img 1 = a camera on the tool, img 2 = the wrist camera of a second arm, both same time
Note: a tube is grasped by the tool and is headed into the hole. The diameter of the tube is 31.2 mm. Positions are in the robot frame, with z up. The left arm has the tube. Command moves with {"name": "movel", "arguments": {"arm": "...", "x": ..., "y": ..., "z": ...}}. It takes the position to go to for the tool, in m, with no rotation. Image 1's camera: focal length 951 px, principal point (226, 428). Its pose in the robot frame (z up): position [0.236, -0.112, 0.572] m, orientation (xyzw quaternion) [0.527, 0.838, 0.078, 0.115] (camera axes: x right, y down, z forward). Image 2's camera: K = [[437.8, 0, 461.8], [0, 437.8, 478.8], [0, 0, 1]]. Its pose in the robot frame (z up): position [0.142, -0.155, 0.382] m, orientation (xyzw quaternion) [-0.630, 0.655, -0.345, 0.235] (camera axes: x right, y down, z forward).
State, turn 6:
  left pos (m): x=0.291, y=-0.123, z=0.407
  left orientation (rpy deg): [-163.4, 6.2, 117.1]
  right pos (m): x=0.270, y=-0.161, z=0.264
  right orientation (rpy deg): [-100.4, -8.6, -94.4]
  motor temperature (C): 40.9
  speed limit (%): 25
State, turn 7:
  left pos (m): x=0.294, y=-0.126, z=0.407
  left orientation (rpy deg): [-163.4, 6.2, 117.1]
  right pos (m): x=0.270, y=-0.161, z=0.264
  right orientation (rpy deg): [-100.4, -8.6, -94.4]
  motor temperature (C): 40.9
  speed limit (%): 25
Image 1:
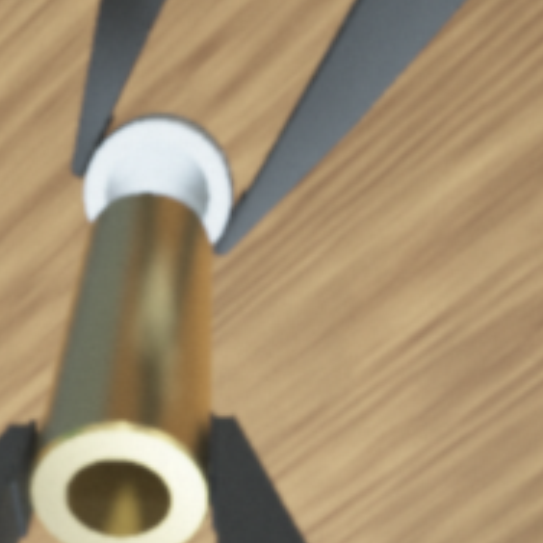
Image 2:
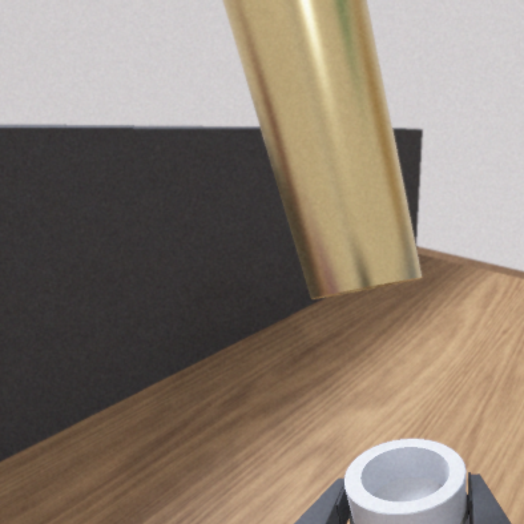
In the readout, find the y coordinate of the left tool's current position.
-0.126
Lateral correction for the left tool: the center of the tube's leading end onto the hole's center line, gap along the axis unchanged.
{"name": "movel", "arguments": {"arm": "left", "x": 0.290, "y": -0.130, "z": 0.408}}
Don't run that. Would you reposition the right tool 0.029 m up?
{"name": "movel", "arguments": {"arm": "right", "x": 0.270, "y": -0.161, "z": 0.293}}
